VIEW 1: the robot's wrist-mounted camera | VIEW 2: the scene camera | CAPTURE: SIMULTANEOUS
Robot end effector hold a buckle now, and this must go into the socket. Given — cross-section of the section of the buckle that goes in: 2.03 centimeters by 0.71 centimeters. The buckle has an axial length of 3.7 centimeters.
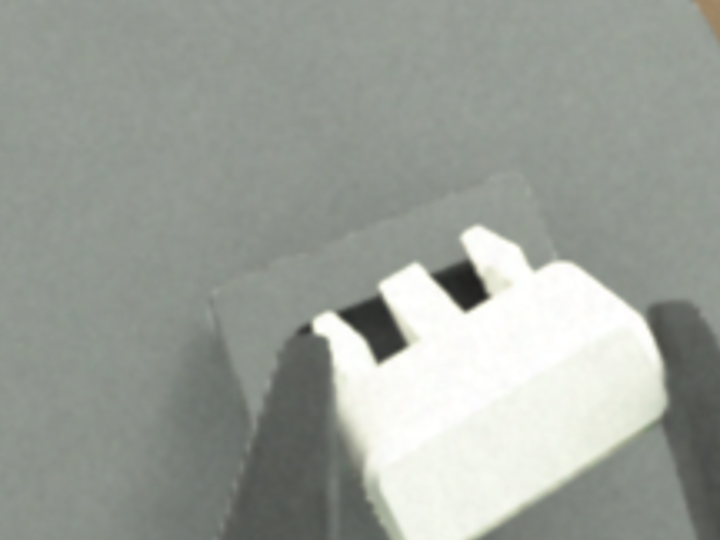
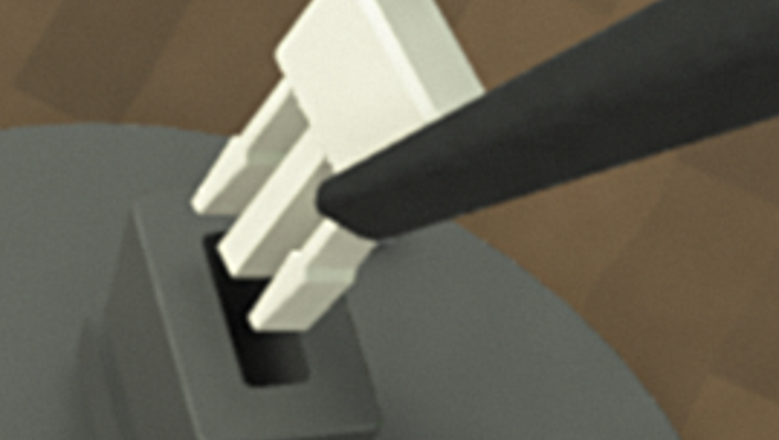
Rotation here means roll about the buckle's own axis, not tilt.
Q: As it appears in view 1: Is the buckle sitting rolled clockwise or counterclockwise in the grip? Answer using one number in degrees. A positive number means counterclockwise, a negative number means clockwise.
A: 22
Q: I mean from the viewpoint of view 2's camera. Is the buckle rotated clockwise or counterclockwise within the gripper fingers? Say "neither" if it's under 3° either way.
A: counterclockwise
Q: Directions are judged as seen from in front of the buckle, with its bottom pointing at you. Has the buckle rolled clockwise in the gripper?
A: yes
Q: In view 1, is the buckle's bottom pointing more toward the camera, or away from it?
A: away
